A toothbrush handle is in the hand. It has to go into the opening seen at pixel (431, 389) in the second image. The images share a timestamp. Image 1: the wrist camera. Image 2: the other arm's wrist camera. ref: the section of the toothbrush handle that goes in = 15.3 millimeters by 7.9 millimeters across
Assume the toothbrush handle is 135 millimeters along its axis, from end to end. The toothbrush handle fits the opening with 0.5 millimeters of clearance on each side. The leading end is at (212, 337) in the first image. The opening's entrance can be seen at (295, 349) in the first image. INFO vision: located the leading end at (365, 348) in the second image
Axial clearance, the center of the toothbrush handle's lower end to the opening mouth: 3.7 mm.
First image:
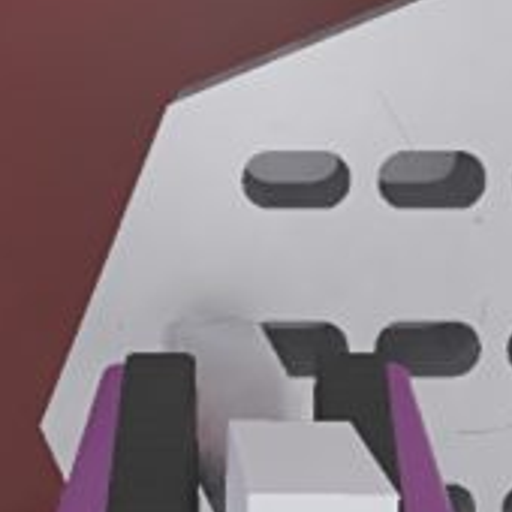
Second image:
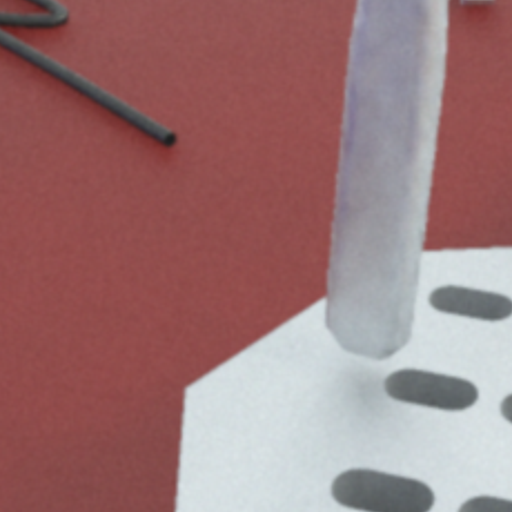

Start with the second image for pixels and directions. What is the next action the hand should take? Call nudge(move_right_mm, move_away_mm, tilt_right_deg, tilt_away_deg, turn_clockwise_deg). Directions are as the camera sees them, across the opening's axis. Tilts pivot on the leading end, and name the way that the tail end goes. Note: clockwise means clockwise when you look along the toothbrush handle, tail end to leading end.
nudge(11.1, -6.3, -5, -3, -2)

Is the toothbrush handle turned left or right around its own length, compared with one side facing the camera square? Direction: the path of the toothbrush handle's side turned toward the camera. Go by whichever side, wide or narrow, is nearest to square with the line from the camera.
left

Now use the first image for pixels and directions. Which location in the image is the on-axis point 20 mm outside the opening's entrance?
(299, 382)

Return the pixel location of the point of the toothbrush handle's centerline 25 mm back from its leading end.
(221, 366)

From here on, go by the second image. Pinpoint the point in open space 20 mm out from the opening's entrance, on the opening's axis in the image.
(432, 291)

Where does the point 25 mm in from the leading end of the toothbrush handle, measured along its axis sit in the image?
(379, 221)

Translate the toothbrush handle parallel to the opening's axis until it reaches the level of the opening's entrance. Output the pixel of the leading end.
(365, 365)

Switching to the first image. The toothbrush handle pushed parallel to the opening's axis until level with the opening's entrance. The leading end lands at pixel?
(213, 332)

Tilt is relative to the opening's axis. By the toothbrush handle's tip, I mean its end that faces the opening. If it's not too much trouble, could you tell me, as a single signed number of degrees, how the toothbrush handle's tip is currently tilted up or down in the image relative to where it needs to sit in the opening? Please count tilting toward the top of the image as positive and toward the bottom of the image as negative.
-4°

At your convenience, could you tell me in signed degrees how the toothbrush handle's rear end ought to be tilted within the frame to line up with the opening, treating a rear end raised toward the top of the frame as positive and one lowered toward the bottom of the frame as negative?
-4°

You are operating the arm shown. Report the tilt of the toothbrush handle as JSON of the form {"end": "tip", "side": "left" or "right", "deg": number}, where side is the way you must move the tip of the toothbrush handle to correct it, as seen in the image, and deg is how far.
{"end": "tip", "side": "right", "deg": 4}

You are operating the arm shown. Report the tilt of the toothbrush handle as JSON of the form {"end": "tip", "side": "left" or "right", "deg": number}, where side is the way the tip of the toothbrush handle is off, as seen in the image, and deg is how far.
{"end": "tip", "side": "left", "deg": 4}
